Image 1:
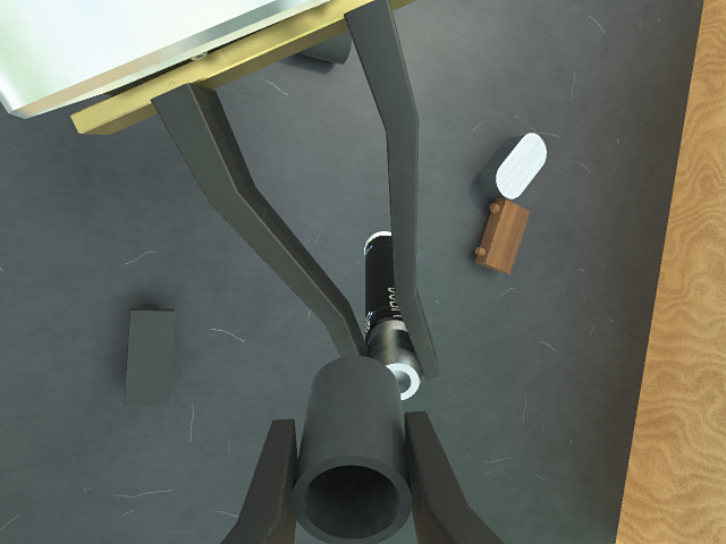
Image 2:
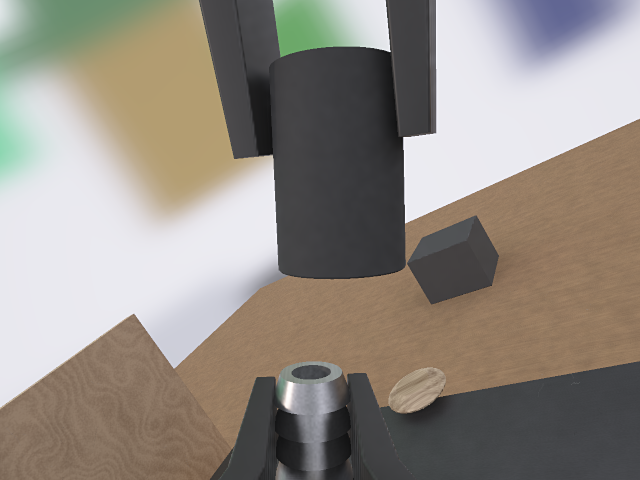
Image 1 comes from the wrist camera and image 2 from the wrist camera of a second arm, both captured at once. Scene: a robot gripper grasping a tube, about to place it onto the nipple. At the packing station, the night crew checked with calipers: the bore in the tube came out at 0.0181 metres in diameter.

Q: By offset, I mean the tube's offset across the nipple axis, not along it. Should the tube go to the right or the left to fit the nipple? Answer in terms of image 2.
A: It should go to the left.
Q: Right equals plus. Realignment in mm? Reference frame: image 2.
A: -6.6 mm
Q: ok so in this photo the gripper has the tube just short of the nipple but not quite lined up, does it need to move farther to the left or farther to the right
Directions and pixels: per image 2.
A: farther to the left
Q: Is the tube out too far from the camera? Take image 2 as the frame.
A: No
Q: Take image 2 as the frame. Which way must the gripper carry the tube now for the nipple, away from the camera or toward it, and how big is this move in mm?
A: Away from the camera, 17.9 mm.
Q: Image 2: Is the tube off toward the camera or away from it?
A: toward
